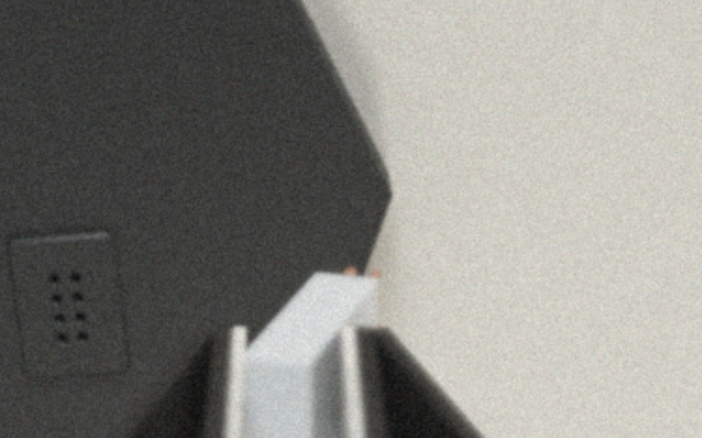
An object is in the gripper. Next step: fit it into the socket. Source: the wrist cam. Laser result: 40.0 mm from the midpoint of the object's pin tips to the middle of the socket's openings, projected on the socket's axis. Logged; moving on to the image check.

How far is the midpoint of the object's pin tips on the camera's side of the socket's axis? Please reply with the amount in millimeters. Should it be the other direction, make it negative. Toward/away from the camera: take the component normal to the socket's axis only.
18.8
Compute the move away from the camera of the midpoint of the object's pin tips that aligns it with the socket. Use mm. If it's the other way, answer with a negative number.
18.8
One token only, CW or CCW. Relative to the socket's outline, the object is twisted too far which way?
CW
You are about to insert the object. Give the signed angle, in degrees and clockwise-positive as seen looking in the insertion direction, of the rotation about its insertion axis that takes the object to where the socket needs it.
-5°
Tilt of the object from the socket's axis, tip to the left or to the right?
Right
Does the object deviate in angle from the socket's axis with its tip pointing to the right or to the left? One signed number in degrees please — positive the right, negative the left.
16
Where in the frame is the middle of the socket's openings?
(68, 308)
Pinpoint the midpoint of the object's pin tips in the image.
(363, 309)
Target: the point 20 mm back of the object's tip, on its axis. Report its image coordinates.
(309, 379)
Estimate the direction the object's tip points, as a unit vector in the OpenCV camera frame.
[0.28, -0.36, 0.89]
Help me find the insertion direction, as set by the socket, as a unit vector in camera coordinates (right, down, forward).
[0.00, -0.40, 0.92]
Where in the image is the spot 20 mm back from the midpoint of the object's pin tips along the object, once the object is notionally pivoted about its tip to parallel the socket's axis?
(371, 388)
